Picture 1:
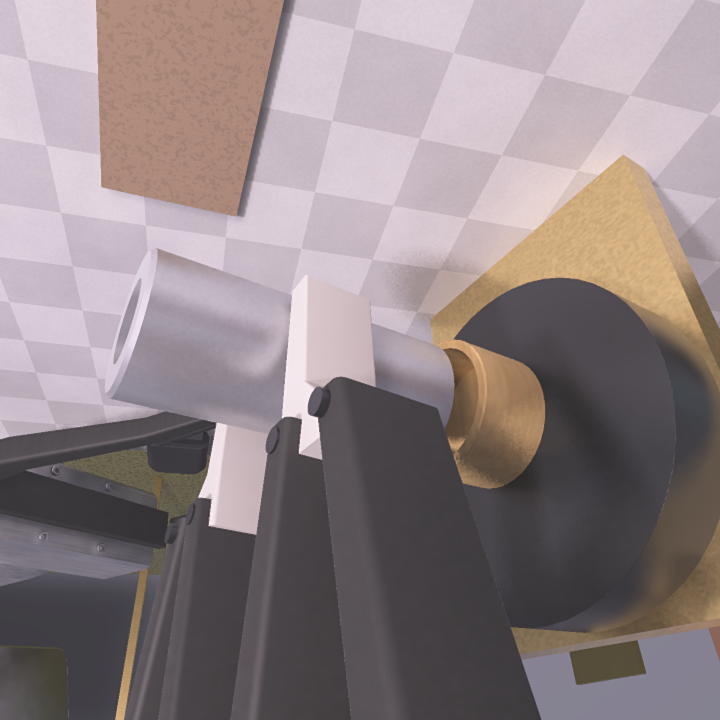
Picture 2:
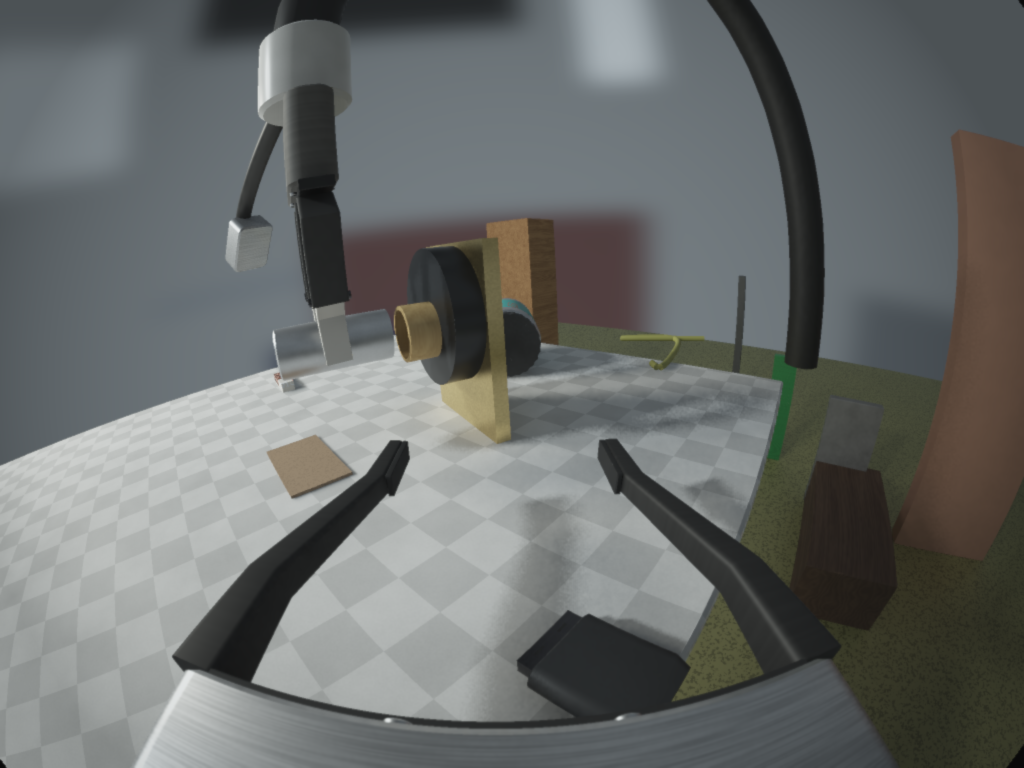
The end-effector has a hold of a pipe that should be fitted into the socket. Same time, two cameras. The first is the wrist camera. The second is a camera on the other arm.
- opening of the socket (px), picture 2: (401, 334)
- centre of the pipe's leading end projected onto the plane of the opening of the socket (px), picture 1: (441, 410)
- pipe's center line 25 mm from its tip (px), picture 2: (349, 340)
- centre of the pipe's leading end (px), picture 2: (387, 333)
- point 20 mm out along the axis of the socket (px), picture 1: (374, 387)
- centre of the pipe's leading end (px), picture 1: (414, 402)

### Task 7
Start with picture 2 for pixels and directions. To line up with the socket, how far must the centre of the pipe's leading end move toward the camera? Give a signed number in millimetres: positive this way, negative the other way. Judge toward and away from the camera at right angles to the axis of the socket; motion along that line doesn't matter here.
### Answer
1

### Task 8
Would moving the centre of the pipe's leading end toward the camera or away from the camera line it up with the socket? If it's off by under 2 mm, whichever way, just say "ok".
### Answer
ok
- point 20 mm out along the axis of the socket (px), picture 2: (371, 340)
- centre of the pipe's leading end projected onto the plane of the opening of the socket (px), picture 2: (400, 331)
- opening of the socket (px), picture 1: (437, 405)
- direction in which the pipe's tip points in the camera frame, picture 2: [0.86, -0.21, 0.47]
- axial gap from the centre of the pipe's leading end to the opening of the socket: 9 mm
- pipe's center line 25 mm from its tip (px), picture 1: (328, 378)

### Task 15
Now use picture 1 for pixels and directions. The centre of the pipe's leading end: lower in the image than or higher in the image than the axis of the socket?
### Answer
lower

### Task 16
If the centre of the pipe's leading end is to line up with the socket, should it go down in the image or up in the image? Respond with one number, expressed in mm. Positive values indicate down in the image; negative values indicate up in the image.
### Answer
-1

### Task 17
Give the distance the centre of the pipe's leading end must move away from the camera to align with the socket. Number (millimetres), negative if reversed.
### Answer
2
